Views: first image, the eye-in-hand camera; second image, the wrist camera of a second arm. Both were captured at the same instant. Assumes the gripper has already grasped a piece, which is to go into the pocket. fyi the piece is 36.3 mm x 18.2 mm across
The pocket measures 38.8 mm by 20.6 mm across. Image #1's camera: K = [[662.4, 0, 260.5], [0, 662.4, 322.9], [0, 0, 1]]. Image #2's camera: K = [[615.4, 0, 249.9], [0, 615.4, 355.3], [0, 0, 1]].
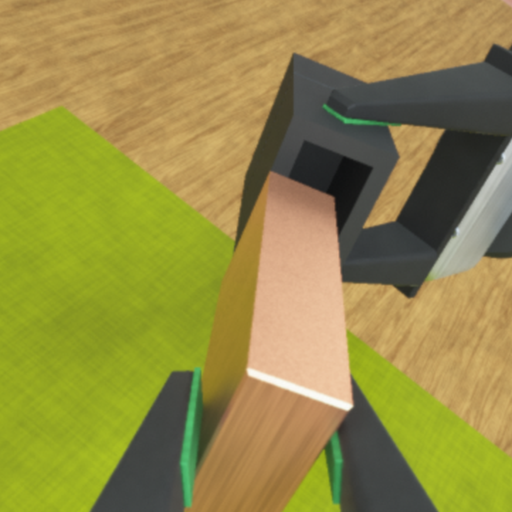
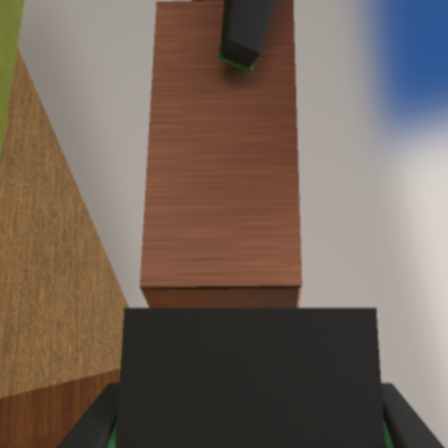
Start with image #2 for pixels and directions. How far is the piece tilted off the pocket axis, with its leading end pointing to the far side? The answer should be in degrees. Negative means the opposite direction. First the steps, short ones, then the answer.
Leading end at [223, 304]
50 mm back along its center line: [225, 127]
If it were straight, that would be at [225, 125]
The difference has a component of 2.0 px to the far side
At about 2.49 px/mm, that's 2.0 / 2.49 = 0.8 mm
Its tail end leans asin(0.8 / 50) = 1° that way, so its leading end points to the near side
Final answer: -1

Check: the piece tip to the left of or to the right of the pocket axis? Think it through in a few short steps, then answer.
Leading end at [223, 304], pocket at [250, 333]
Gap along the axis ≈ 10.2 mm
Pushed straight in, it lands at [222, 345]
Its miss has a component of 27.6 px left
Scale that way ≈ 4.44 px/mm
Offset = 27.6 / 4.44 = 6.2 mm
Final answer: Left

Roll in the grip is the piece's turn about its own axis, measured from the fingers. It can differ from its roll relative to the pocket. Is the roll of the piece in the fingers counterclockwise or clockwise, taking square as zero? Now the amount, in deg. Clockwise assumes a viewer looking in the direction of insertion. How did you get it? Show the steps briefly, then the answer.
Across its leading end, its midline runs from [149, 305] to [297, 303]
Square in the fingers, that would run from [150, 293] to [290, 314]
So it's rolled about 23° clockwise
Final answer: 23° clockwise

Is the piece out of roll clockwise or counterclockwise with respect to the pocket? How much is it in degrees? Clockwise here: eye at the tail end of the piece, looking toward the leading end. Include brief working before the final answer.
Across its leading end, its midline runs from [149, 305] to [297, 303]
Matched to the pocket, that would run from [149, 304] to [297, 304]
So it's rolled about 1° clockwise
Final answer: 1° clockwise

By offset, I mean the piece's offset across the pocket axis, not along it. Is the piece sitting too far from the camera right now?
Yes

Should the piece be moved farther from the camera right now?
No
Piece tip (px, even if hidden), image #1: [275, 240]
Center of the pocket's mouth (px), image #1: [310, 214]
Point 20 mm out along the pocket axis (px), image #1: [312, 247]
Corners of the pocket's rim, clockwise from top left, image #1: [304, 139], [373, 167], [316, 280], [253, 257]
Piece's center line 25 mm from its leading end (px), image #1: [271, 286]
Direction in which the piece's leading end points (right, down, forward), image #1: [0.05, -0.56, 0.83]
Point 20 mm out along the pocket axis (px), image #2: [250, 251]
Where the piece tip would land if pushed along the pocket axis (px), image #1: [276, 223]
